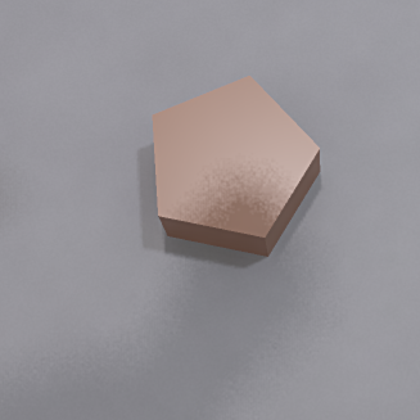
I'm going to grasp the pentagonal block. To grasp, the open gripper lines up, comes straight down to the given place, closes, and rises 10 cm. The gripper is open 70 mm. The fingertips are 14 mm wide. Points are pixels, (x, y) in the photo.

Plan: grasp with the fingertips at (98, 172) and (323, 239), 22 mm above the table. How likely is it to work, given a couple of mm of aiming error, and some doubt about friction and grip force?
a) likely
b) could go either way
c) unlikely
b
